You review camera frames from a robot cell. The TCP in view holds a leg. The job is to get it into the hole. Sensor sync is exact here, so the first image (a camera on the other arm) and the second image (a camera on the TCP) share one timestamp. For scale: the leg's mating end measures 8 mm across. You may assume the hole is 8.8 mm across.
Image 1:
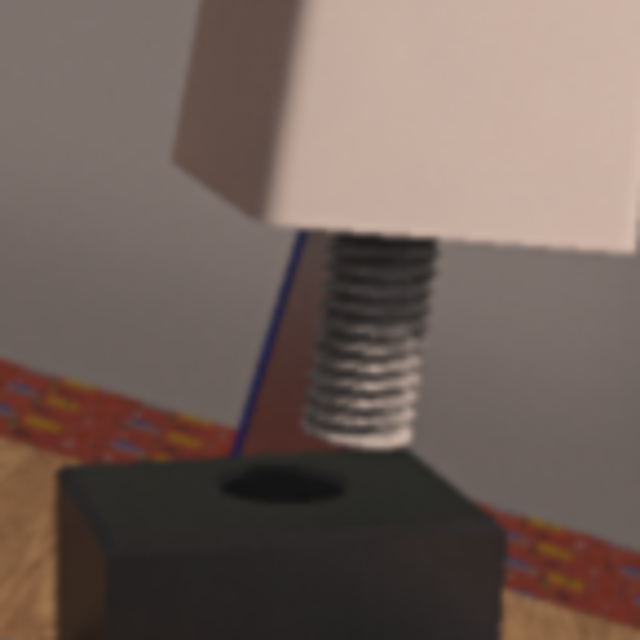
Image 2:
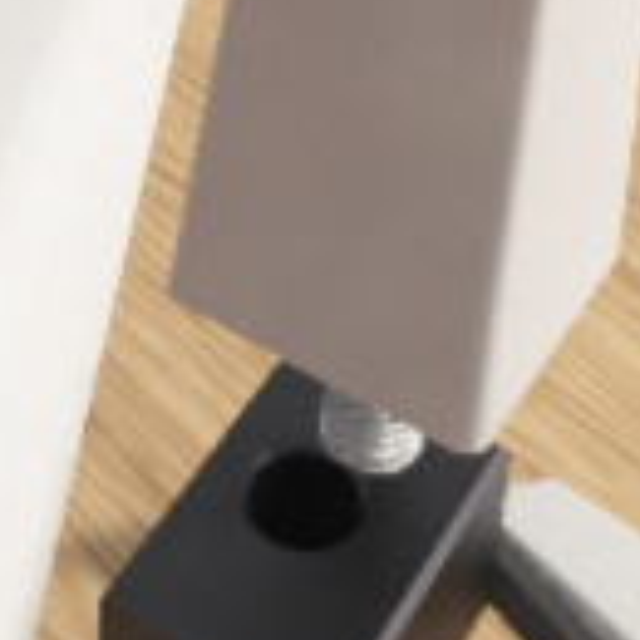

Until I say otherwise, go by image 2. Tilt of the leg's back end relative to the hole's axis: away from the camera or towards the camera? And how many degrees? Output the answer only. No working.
5.1° away

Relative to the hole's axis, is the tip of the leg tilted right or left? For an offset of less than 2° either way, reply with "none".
left

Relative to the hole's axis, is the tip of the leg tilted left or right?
left

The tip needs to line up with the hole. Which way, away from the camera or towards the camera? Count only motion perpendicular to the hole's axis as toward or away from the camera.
towards

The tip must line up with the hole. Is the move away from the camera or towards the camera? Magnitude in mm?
2.6 mm towards

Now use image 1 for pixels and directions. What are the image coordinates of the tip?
(354, 434)

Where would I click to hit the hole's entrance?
(281, 483)

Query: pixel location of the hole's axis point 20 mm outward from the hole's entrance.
(290, 206)

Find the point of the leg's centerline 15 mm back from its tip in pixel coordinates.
(387, 222)

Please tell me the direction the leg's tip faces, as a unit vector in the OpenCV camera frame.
[-0.11, 0.94, 0.32]

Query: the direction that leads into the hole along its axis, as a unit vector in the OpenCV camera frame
[0.00, 0.95, 0.33]

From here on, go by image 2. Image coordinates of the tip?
(370, 434)

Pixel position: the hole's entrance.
(304, 495)

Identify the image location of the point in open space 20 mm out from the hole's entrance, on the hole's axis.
(317, 308)

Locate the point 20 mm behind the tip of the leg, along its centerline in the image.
(404, 228)

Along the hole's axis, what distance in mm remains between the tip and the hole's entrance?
4.3 mm

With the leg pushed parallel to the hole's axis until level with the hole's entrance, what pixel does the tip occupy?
(366, 472)

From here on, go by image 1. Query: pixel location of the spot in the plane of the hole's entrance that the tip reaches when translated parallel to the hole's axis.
(352, 492)
